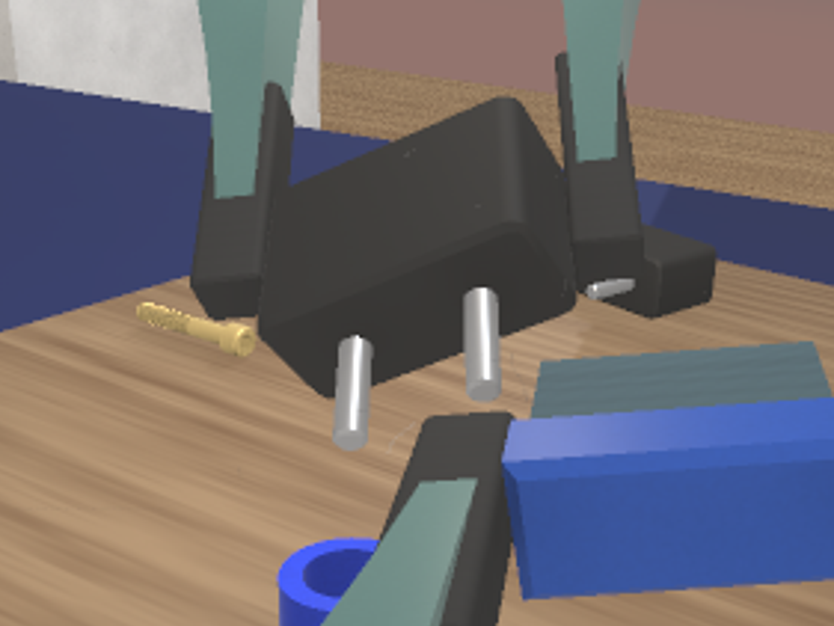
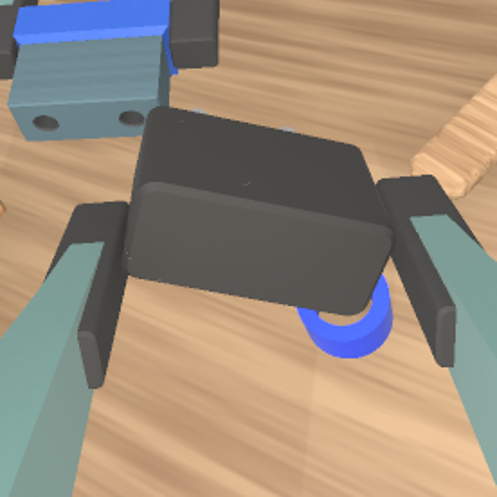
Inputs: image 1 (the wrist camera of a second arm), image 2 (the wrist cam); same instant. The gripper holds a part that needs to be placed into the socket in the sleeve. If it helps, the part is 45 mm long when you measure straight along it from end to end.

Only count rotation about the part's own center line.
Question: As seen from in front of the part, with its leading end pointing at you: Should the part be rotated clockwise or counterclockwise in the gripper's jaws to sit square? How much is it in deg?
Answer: clockwise, 19 degrees
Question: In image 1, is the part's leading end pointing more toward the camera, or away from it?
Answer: toward
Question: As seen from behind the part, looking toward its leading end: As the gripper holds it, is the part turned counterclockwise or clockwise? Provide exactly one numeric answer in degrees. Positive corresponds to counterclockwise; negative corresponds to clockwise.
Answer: -19
